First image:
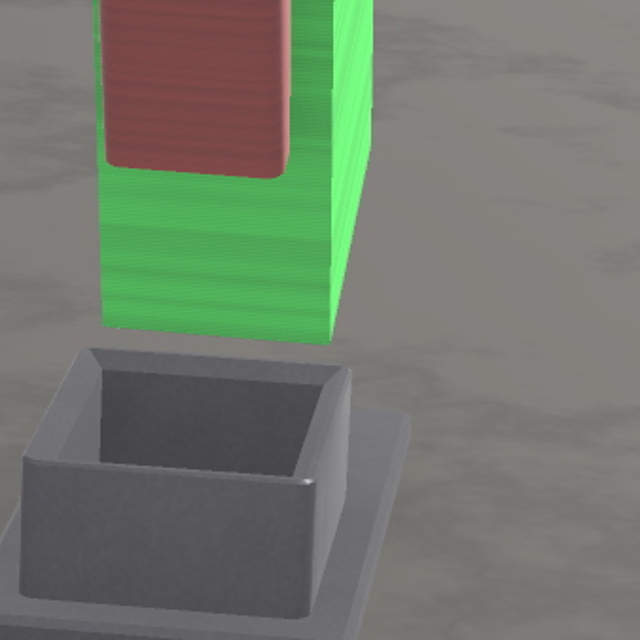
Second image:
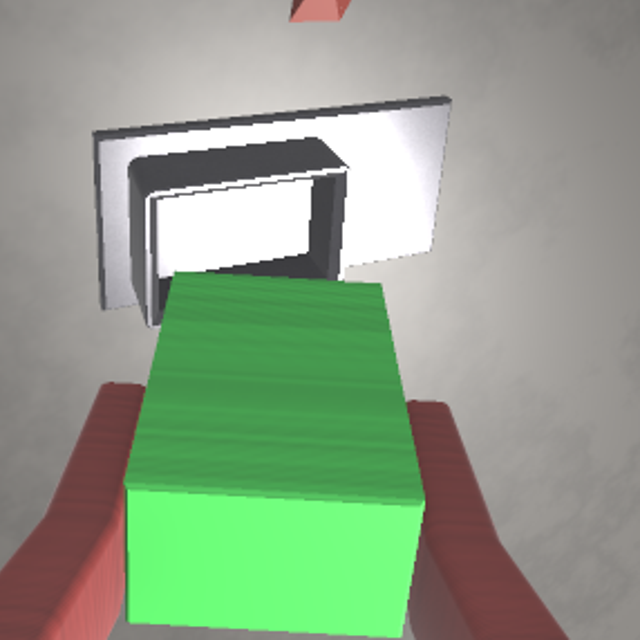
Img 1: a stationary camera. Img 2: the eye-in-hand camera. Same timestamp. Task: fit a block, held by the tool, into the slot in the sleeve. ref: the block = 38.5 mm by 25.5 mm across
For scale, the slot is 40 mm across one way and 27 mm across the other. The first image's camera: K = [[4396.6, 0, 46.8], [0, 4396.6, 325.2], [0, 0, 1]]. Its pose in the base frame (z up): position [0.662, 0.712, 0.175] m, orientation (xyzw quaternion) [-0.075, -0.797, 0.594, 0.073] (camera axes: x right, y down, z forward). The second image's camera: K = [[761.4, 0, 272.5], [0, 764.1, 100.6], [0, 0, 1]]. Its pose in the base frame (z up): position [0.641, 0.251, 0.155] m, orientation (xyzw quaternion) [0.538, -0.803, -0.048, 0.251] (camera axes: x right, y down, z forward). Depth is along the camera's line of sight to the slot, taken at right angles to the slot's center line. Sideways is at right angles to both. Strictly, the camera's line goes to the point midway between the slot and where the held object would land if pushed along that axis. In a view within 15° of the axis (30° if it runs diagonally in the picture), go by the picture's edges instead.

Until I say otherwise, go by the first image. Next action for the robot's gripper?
Tilt the block's rear end 2° right and 21° to the far side, pivoting on its leading end. Move the block 0.005 m left and 0.003 m to the far side. Then push it straight in.
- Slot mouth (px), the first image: (192, 410)
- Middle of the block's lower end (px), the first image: (240, 237)
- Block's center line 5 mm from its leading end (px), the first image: (240, 202)
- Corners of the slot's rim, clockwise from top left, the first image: (102, 353), (324, 369), (289, 471), (51, 453)
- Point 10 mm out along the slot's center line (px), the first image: (195, 328)
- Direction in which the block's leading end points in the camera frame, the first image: [0.03, 0.79, 0.61]
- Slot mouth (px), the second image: (251, 247)
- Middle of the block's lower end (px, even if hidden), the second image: (273, 332)
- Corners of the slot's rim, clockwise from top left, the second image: (159, 204), (339, 179), (331, 284), (160, 316)
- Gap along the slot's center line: 0.022 m
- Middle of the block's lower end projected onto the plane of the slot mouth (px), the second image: (238, 269)
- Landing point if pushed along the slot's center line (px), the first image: (232, 420)
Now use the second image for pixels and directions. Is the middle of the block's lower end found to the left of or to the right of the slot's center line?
Left
